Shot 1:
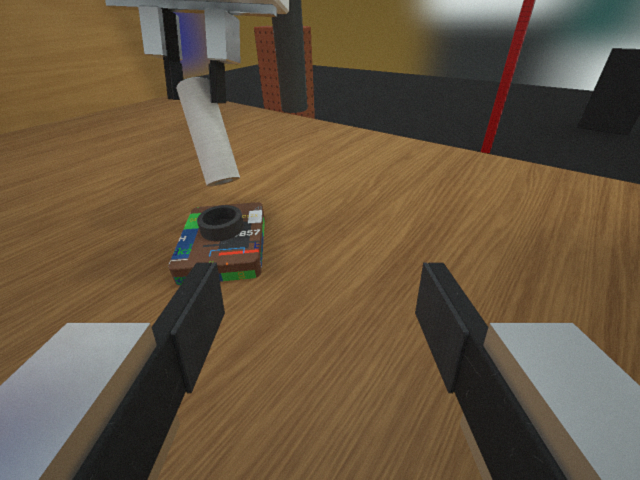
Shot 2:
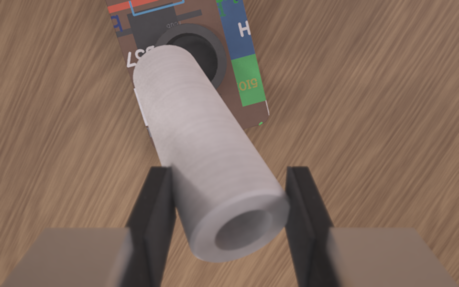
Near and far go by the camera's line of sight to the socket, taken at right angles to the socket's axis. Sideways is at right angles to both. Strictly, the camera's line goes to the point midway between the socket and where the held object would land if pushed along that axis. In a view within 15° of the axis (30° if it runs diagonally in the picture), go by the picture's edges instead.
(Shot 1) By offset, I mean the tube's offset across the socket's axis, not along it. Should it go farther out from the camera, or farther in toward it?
Farther in toward the camera, 2.1 mm.
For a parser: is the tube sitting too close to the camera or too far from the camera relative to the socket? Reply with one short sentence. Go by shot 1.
It is too far from the camera.
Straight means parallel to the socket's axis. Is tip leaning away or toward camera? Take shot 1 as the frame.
toward
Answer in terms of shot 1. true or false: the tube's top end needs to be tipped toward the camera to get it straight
true
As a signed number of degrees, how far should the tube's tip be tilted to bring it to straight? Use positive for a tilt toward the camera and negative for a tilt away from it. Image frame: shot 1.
-34.2°
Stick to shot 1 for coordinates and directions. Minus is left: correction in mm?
-10.3 mm
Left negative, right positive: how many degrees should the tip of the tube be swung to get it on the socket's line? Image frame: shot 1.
-3.0°
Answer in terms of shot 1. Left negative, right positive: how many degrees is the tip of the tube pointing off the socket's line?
3.0°
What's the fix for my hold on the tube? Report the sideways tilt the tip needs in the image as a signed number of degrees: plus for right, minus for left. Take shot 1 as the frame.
-3.0°
